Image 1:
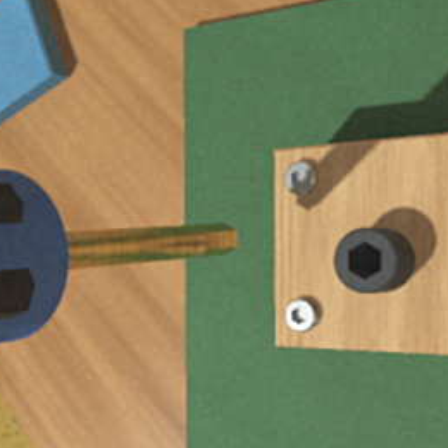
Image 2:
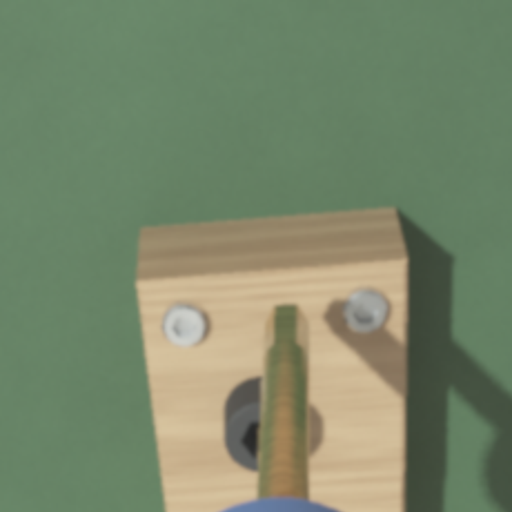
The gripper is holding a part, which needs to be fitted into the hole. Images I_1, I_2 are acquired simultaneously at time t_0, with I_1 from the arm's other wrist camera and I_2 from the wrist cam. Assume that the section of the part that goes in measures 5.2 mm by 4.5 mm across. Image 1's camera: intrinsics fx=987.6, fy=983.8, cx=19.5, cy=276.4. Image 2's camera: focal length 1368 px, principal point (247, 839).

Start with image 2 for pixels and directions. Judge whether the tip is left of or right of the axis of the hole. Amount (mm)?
4.0 mm right
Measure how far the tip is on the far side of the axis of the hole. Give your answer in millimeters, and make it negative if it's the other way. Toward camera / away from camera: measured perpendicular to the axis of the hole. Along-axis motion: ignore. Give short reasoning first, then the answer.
Image 2: tip at (286, 321), hole at (263, 439)
Image 1: tip at (225, 239), hole at (364, 260)
Let g be the gap along the axis, d the offset away from image 2's camera, and s the offset to the right in image 2
s ≈ 4.0 mm
In image 2 it looks -13.1 mm out along the axis: 0.5 g + 0.87 d - 0.02 s = -13.1
In image 1 it looks 21.3 mm out along the axis: 0.38 g - 0.93 d + 0.02 s = 21.3
Solving: g = 8.0 mm, d = -19.6 mm
=> -19.6
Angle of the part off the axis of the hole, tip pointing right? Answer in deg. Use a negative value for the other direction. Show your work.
Tip at (286, 321)
30 mm back along its center line: (283, 457)
If it were straight, that would be at (299, 456)
The difference has a component of 15.8 px left
At about 9.77 px/mm, that's 15.8 / 9.77 = 1.6 mm
Its tail end leans asin(1.6 / 30) = 3° that way, so its tip points right
=> 3
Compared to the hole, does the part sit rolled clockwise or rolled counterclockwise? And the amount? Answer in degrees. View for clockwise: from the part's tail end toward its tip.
0°
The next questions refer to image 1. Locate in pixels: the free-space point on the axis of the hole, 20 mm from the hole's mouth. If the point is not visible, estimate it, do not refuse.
(307, 260)
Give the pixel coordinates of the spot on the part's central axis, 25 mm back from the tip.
(137, 245)
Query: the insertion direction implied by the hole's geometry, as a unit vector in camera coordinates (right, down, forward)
[0.66, -0.01, 0.75]
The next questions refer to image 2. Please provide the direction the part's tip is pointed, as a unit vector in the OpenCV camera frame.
[0.03, -0.73, 0.69]
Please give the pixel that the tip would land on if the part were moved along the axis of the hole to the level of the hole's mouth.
(284, 291)
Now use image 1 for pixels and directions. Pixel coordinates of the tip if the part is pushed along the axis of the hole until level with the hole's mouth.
(249, 239)
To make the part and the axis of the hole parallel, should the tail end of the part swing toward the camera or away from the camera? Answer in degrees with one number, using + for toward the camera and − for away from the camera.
0
